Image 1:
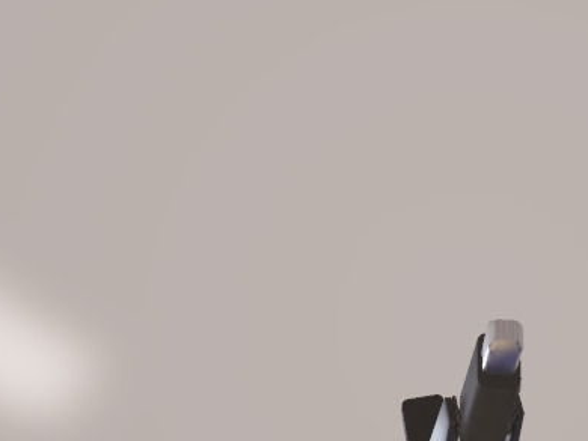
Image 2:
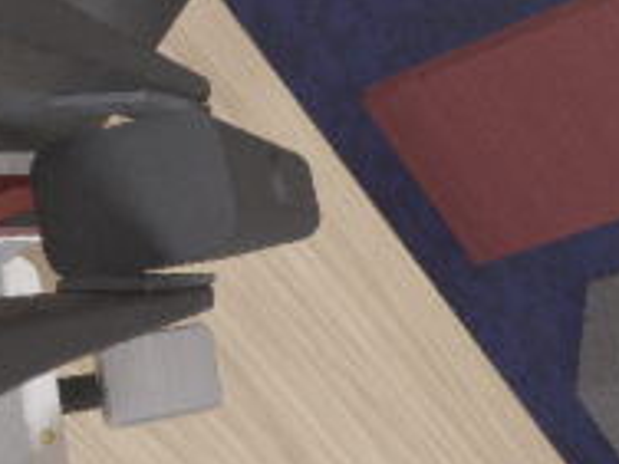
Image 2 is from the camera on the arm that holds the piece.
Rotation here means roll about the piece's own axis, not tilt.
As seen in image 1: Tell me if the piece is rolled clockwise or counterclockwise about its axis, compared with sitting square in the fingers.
Clockwise
